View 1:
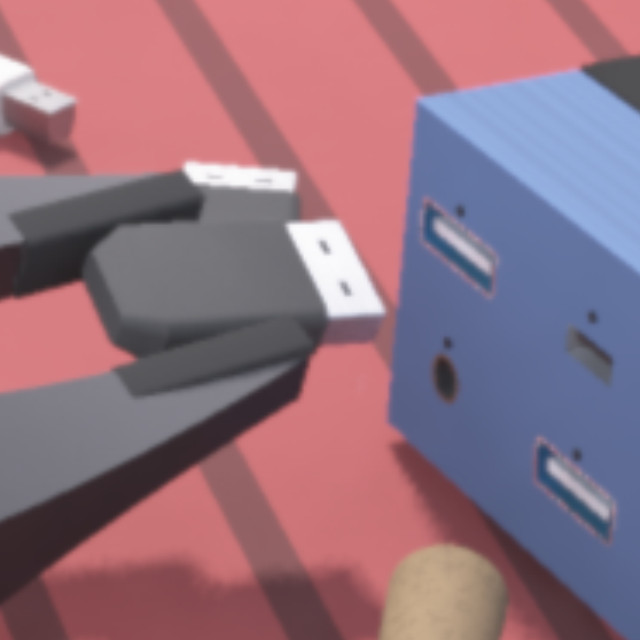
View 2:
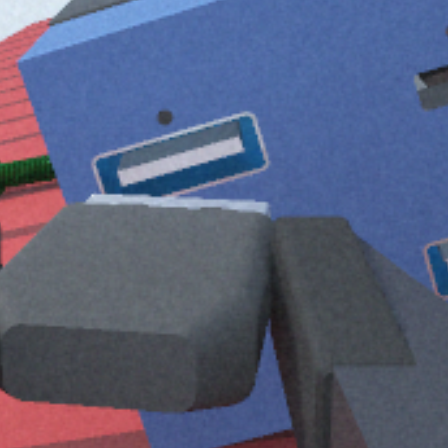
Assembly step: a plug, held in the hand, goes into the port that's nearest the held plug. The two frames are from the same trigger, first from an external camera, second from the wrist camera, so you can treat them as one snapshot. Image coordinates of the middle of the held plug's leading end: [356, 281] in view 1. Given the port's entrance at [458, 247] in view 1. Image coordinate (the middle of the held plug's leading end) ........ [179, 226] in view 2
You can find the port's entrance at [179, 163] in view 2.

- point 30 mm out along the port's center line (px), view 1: [295, 280]
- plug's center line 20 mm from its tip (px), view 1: [241, 289]
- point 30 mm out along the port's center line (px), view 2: [170, 237]
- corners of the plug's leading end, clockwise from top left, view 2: [90, 192], [271, 201], [270, 260], [90, 249]
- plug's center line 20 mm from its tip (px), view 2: [149, 278]
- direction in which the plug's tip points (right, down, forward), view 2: [0.17, -0.16, 0.97]
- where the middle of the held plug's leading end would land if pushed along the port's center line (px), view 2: [184, 181]
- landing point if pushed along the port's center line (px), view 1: [456, 260]
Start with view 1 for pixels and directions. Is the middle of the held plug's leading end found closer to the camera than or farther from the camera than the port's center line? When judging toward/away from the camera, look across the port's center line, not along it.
farther
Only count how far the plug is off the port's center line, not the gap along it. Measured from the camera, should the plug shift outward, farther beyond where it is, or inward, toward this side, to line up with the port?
Inward
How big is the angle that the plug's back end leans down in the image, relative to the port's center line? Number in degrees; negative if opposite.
-7
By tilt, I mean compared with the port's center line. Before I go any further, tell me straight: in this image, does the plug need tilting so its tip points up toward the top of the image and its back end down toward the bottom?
Yes
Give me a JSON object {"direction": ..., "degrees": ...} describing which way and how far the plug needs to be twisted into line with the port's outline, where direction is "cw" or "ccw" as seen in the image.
{"direction": "ccw", "degrees": 18}
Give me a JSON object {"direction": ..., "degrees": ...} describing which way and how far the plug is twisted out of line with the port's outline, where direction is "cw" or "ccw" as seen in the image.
{"direction": "cw", "degrees": 18}
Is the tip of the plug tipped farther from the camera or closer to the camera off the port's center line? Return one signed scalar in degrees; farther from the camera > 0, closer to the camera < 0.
-2
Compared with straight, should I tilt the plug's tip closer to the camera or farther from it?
Farther from the camera.
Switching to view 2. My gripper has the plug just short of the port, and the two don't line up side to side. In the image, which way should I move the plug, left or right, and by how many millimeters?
Left, 1 mm
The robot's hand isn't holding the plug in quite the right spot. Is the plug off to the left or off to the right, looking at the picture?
It's off to the right.
